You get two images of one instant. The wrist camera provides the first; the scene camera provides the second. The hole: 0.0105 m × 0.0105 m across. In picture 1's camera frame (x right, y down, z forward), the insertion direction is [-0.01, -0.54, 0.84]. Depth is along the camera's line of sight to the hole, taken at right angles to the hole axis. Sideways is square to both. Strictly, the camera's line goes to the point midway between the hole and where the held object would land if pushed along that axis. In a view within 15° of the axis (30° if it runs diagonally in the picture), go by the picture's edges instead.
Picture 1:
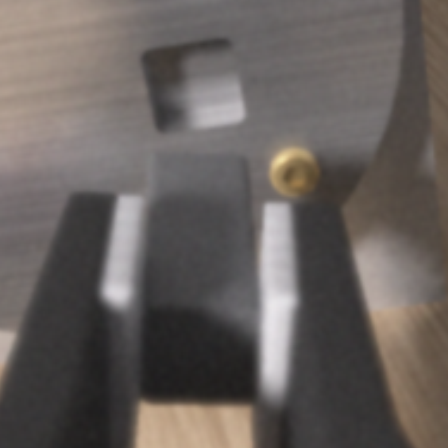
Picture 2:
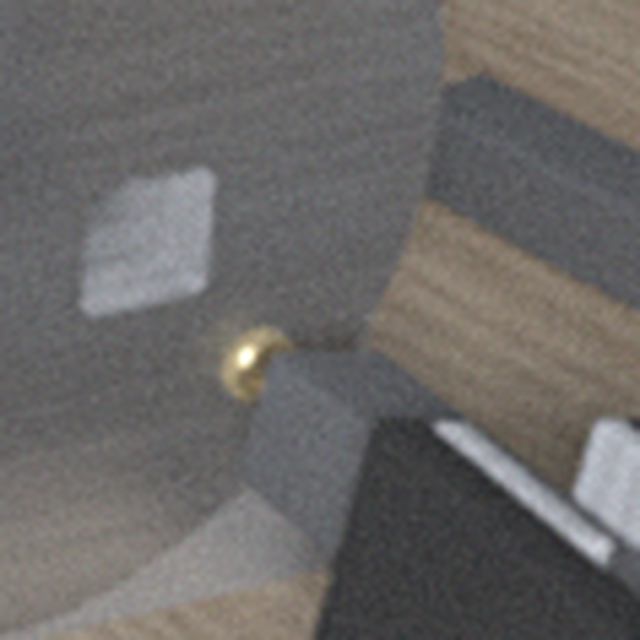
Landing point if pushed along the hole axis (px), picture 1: (199, 111)
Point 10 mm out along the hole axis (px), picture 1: (191, 124)
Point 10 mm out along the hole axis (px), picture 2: (225, 306)
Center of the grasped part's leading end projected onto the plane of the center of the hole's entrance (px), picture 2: (147, 279)
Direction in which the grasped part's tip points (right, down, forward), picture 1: [-0.03, -0.54, 0.84]
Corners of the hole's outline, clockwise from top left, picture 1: (138, 50), (231, 36), (246, 121), (156, 135)
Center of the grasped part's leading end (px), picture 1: (197, 197)
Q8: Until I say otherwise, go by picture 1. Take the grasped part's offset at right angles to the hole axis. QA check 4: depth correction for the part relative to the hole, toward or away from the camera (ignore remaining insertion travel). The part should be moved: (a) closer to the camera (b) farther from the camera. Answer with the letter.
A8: a
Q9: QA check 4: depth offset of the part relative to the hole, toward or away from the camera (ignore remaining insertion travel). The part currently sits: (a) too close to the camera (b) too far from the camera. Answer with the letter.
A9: b
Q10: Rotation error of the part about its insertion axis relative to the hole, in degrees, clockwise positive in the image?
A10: +12
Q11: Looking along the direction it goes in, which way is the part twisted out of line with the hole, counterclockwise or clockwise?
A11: It's twisted 12° clockwise out of line.
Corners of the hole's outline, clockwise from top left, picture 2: (88, 192), (214, 166), (206, 291), (81, 319)
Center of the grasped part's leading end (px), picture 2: (312, 416)
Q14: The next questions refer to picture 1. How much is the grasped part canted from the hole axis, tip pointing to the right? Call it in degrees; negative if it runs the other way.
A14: -1
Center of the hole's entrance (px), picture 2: (148, 242)
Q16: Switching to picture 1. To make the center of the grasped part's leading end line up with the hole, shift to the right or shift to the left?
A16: Left
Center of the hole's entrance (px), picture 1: (193, 86)
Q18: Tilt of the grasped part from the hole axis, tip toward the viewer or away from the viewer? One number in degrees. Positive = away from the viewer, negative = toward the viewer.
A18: 0
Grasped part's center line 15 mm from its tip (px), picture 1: (198, 276)
